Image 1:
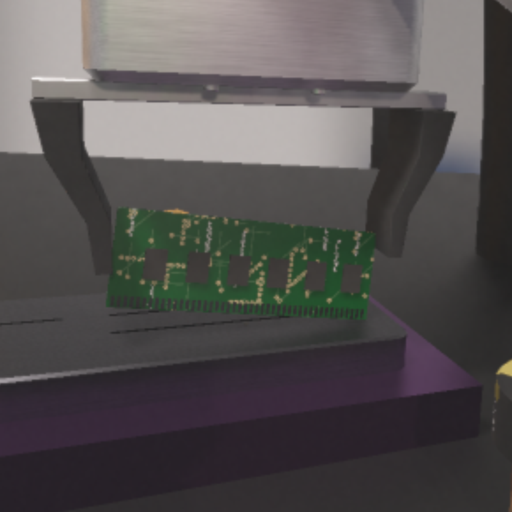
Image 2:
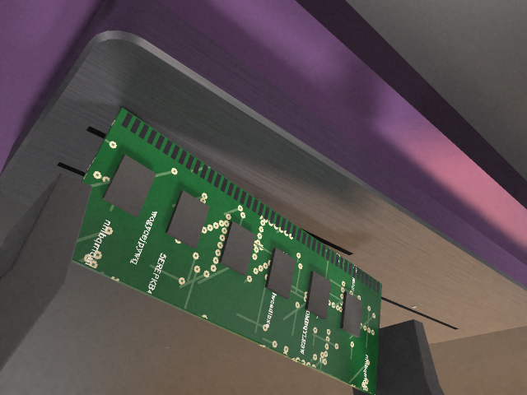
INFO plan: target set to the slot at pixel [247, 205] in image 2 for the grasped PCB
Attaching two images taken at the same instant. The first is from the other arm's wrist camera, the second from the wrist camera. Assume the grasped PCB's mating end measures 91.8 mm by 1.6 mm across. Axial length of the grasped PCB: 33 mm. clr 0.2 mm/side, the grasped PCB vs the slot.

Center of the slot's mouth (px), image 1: (243, 320)
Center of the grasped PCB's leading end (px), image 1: (244, 313)
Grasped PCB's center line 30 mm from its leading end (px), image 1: (254, 228)
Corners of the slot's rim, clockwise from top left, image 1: (116, 331), (354, 309), (356, 311), (116, 333)
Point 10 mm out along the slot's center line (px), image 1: (244, 294)
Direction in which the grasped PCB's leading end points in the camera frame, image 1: [-0.12, 0.99, 0.00]
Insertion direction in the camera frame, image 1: [-0.04, 0.99, 0.17]
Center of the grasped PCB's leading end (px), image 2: (277, 214)
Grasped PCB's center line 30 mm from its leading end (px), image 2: (251, 328)
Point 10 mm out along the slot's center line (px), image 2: (246, 236)
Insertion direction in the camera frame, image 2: [0.02, -0.84, 0.54]
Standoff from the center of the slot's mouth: 6.3 mm
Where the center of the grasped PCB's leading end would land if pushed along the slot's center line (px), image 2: (277, 193)
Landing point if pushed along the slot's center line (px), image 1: (244, 330)
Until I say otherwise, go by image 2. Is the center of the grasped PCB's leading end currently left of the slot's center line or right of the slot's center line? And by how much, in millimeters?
Right, 7.9 mm
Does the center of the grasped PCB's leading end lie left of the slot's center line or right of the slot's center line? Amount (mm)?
Right, 7.9 mm
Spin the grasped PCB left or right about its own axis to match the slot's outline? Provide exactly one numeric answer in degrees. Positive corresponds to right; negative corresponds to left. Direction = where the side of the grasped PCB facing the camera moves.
-0.9
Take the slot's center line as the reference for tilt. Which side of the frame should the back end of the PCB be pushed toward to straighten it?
Right
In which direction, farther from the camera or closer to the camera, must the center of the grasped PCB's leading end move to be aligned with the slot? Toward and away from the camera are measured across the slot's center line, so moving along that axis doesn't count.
Farther
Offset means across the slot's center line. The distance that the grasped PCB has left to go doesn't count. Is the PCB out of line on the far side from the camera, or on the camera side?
On the camera side, 6.1 mm.
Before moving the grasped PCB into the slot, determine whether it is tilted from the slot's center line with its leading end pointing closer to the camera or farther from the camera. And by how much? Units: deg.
Closer, 0.3°
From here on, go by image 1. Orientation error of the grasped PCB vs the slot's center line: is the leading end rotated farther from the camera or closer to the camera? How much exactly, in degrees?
Closer, 8.8°
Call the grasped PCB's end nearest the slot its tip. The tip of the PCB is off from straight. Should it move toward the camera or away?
away
